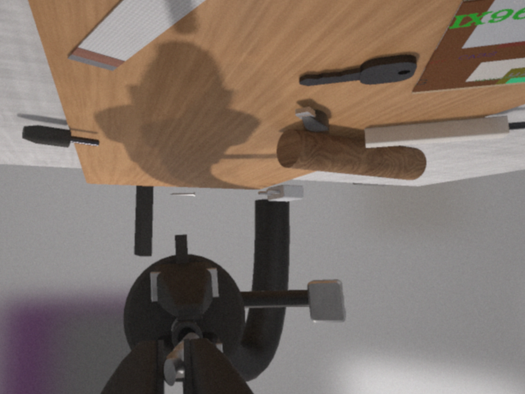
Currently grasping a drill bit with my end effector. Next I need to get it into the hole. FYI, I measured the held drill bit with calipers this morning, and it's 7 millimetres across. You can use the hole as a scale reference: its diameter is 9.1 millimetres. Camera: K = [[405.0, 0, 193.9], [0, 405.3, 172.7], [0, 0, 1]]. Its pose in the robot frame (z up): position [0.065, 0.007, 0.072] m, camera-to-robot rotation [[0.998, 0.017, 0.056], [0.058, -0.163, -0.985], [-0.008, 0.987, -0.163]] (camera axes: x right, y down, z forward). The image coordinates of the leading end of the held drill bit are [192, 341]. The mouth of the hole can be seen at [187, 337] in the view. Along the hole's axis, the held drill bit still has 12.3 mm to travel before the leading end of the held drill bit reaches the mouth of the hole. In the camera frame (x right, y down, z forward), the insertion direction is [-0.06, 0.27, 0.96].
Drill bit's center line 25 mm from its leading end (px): [186, 349]
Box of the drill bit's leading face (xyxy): [185, 334, 198, 347]
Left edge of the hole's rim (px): [177, 337]
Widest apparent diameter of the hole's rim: 21 px
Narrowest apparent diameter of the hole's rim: 19 px
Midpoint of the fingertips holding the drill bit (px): [173, 353]
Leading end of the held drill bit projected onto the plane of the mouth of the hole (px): [190, 337]
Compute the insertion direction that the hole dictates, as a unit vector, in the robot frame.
[0.00, -0.99, 0.11]
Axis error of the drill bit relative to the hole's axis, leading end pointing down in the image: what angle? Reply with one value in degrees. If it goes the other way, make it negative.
0
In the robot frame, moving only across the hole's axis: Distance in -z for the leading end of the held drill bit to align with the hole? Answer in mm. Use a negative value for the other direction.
-0.1
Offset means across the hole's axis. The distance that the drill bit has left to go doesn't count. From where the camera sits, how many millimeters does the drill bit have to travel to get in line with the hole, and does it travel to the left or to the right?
1.6 mm, to the left
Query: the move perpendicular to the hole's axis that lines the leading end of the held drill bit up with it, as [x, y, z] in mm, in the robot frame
[-1.6, 0.0, 0.1]
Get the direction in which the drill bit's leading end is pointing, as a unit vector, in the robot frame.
[0.14, -0.98, 0.11]
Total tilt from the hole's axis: 8°
